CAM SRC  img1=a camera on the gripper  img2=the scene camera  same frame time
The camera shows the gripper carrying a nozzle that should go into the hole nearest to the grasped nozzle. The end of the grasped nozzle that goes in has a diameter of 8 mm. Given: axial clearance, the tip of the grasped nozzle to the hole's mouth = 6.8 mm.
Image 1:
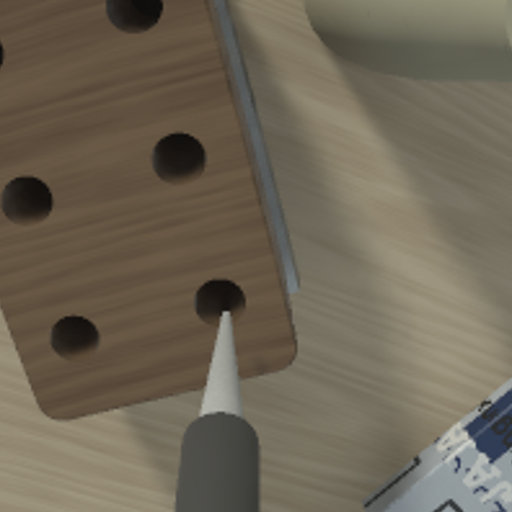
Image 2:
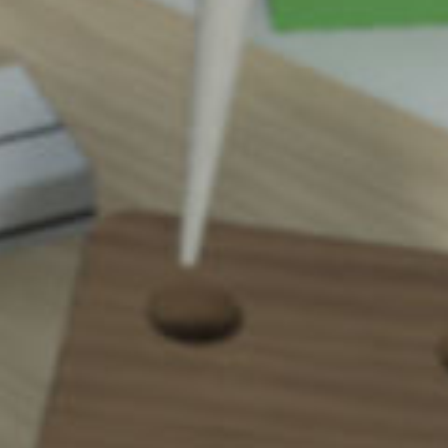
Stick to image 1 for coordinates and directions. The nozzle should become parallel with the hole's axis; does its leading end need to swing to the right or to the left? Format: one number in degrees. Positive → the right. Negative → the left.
-1

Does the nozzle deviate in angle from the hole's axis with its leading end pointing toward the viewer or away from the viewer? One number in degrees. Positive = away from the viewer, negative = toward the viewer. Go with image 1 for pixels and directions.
-2

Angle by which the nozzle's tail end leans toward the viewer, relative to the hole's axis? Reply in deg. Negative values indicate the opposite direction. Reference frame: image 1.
-2
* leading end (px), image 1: (226, 314)

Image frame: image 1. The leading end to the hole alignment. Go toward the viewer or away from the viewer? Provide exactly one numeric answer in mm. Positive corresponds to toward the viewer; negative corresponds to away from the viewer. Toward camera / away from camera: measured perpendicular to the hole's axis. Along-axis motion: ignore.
-0.2
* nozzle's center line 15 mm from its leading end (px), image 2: (204, 139)
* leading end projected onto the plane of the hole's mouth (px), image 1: (226, 302)
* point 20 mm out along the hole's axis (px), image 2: (212, 158)
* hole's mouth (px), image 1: (219, 302)
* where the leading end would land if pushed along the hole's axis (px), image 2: (181, 311)
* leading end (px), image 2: (187, 260)
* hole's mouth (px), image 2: (194, 314)
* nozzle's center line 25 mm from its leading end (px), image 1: (223, 370)
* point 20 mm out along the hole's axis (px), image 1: (219, 341)
